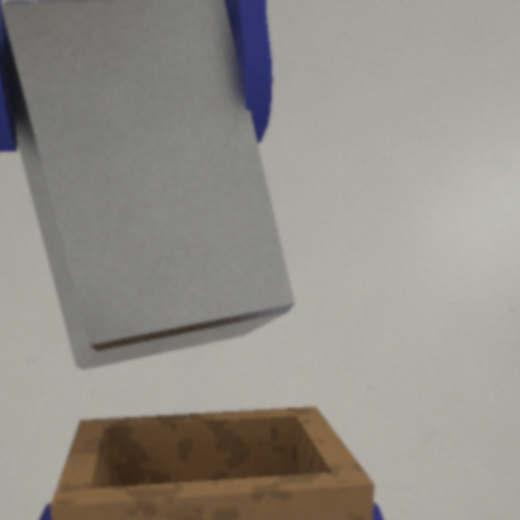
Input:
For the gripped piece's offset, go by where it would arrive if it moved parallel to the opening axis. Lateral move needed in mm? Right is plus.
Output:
2.9 mm
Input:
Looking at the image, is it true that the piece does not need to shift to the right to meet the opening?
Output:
No
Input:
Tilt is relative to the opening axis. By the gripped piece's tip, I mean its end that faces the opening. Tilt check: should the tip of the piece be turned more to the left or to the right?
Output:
left
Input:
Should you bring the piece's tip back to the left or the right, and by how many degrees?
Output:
The left, 11°
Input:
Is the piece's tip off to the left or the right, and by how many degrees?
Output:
The right, 11°
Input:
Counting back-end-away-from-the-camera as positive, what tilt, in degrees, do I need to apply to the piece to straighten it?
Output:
-18 degrees
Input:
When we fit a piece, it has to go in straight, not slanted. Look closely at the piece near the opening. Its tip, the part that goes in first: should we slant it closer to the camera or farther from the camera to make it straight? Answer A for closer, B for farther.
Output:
B
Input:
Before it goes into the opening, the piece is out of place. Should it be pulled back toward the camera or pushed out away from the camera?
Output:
Pulled back
